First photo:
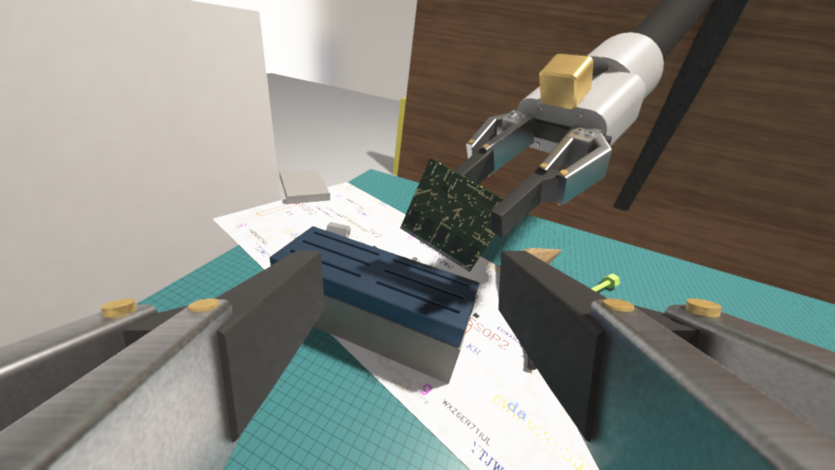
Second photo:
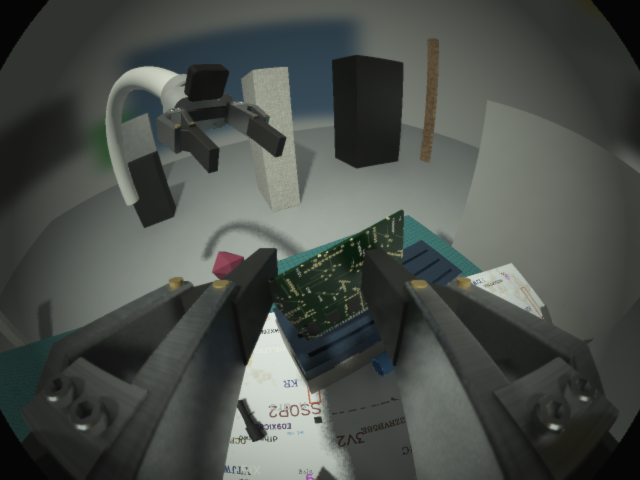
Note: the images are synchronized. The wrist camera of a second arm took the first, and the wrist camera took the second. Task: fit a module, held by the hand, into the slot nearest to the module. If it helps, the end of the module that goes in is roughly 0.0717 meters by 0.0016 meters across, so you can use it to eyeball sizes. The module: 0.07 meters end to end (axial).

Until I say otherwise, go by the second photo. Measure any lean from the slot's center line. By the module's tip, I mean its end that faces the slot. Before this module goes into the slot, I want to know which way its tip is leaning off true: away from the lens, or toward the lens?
Away from the lens
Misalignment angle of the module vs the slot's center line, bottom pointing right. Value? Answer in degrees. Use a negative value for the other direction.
9.7
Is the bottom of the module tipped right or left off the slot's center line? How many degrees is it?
right, 9.7°
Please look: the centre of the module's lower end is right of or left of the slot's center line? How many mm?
right, 0.4 mm
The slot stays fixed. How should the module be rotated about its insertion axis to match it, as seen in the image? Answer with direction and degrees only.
counterclockwise 4.4 degrees
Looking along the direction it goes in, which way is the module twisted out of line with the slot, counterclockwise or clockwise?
It's twisted 4.4° clockwise out of line.
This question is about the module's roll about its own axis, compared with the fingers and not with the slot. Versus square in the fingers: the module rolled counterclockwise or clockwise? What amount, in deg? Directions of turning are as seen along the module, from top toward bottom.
counterclockwise, 25.0°
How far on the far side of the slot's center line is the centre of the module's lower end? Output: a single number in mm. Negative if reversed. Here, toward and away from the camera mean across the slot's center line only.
0.3
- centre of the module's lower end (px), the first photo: [434, 249]
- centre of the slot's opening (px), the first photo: [429, 271]
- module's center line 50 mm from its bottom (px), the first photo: [459, 202]
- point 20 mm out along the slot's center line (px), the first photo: [433, 254]
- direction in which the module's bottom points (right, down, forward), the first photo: [-0.35, 0.74, 0.57]
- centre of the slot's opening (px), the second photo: [353, 333]
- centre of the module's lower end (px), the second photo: [356, 315]
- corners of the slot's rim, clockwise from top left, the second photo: [308, 353], [388, 310], [391, 312], [310, 356]
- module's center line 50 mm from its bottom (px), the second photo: [344, 272]
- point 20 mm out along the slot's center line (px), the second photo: [355, 319]
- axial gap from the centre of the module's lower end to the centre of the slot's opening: 25.1 mm
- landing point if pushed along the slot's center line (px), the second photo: [353, 332]
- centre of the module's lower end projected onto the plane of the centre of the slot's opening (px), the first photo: [429, 271]
